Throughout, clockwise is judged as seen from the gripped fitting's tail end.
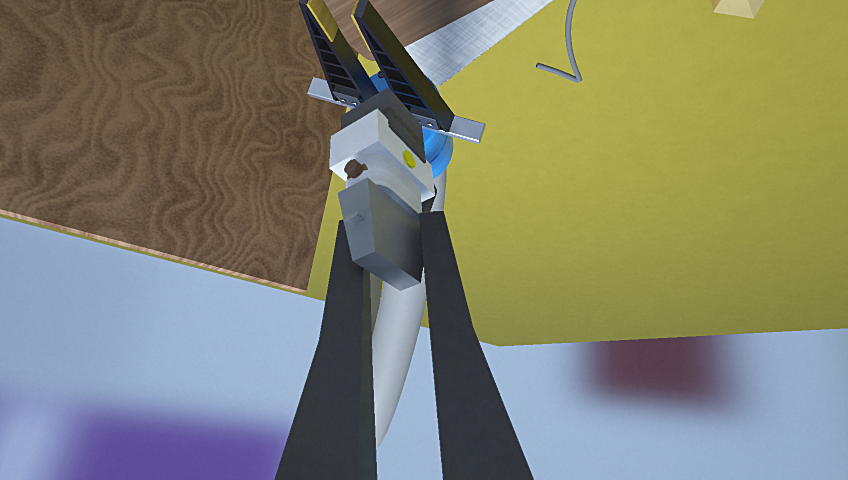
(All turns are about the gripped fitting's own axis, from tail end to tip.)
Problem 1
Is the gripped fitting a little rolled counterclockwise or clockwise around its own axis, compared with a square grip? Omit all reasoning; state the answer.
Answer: counterclockwise
